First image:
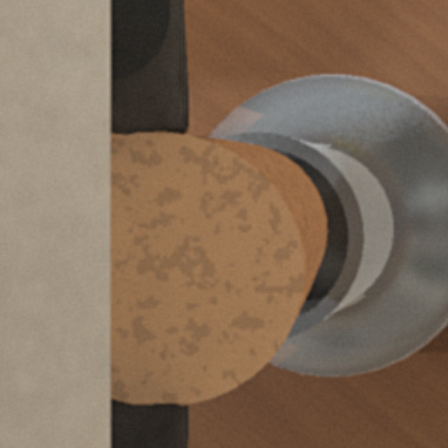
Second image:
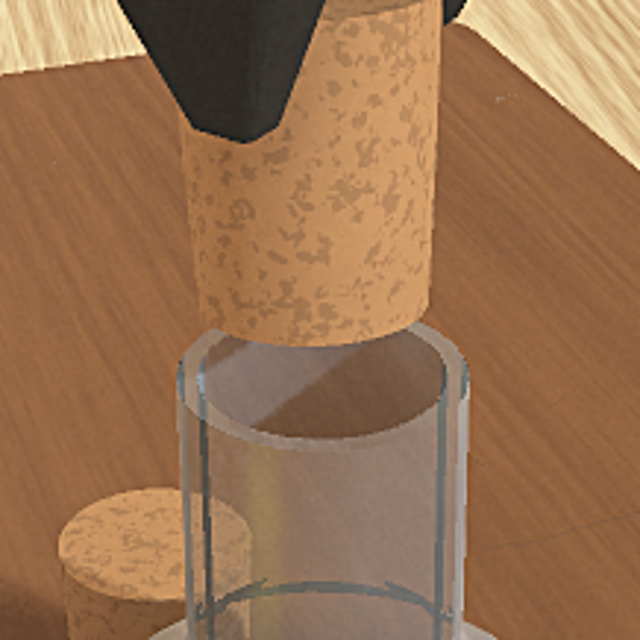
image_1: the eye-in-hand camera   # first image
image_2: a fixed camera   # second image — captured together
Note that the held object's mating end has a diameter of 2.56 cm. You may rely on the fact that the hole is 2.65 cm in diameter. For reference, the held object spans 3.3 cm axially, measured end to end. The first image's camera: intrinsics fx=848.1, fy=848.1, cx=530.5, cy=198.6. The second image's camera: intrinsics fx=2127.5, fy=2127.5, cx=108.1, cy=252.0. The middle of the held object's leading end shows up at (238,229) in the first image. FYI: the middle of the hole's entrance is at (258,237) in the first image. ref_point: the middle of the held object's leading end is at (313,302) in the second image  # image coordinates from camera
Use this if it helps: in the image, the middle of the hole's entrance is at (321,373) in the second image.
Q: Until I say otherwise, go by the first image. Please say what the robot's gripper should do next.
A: Swing the held object's tail end 6 deg toward the top of the picture and 4 deg away from the viewer, pivoting on its leading end. Shift the held object 1 mm toward the bottom of the picture. Then slide it straight in.
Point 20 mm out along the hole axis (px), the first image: (212,244)
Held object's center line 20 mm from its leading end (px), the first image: (199,251)
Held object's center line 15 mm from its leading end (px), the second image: (309,164)
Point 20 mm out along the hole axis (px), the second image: (320,203)
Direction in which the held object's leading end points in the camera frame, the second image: [0.06, 0.94, 0.34]
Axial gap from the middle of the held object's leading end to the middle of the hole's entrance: 9 mm
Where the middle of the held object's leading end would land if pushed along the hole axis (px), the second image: (314,378)
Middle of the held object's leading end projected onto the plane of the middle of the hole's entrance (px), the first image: (258,227)
